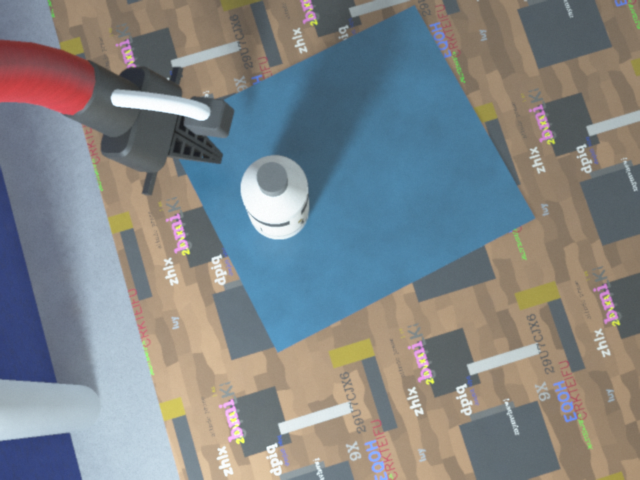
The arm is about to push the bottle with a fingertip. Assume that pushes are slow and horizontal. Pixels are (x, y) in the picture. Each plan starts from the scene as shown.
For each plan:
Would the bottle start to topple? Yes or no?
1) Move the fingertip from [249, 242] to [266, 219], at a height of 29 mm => No
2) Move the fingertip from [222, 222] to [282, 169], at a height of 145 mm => Yes
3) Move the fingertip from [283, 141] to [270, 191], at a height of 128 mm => Yes
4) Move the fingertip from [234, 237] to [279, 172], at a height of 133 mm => Yes
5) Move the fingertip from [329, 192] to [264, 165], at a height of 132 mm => Yes
